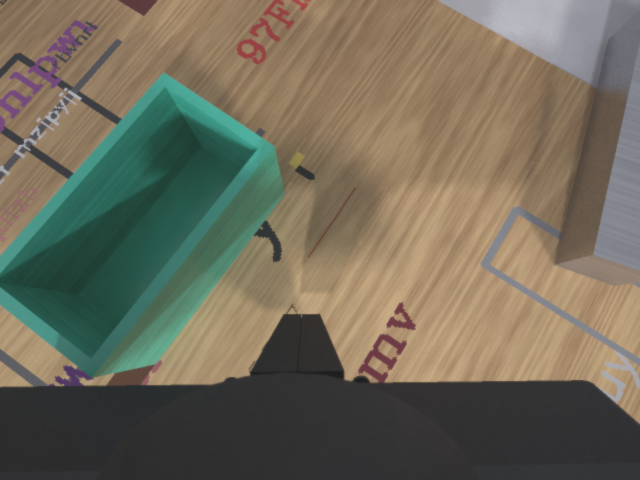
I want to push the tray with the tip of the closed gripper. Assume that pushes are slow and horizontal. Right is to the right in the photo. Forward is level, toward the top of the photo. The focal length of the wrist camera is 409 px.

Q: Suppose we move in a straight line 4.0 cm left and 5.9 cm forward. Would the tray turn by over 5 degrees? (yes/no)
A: yes

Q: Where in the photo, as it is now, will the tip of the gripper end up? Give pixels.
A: (208, 184)

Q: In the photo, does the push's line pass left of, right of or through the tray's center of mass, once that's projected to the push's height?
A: Right of it
